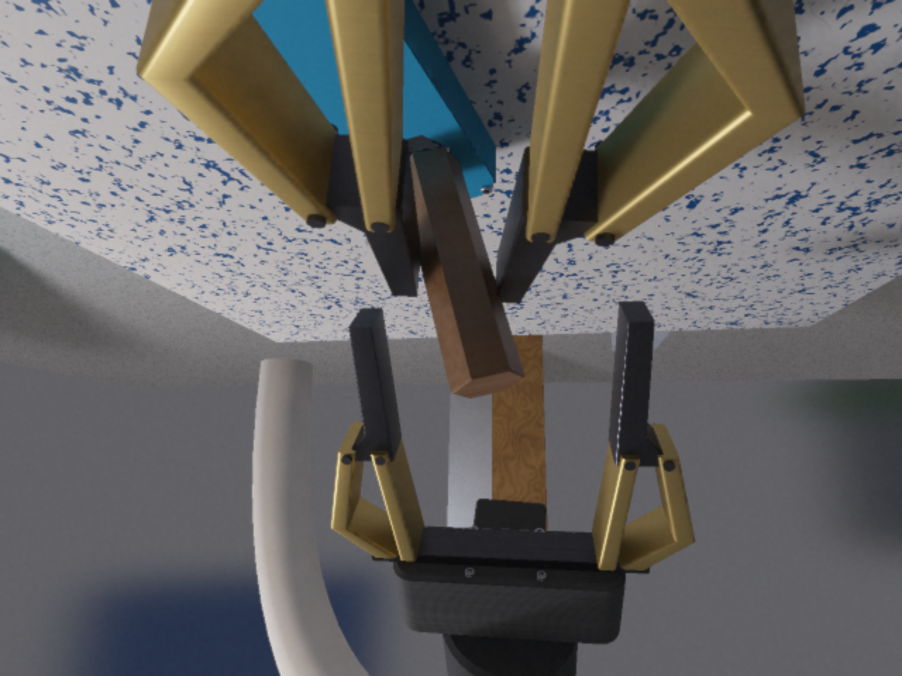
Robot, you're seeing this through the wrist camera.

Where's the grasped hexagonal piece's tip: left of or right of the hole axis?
right

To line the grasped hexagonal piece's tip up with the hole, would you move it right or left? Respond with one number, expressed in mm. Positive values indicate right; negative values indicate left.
-3.7

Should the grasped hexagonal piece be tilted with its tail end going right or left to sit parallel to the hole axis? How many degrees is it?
14 degrees left

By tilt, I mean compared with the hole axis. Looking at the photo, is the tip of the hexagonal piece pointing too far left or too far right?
It's pointing too far left.

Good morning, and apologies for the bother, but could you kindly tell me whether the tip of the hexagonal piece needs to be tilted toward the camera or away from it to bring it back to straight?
Toward

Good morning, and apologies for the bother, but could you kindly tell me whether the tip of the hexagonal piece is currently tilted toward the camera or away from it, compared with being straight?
Away

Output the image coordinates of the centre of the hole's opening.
(420, 157)

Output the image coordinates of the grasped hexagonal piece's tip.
(429, 169)

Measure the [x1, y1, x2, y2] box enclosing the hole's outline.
[391, 137, 449, 174]

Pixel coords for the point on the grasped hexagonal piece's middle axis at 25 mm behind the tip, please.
(443, 220)

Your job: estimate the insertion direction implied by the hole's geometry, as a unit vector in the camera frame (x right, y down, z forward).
[0.02, -0.96, 0.26]

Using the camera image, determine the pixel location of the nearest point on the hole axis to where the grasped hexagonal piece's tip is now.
(420, 166)

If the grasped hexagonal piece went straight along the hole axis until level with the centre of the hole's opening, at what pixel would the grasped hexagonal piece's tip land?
(429, 160)
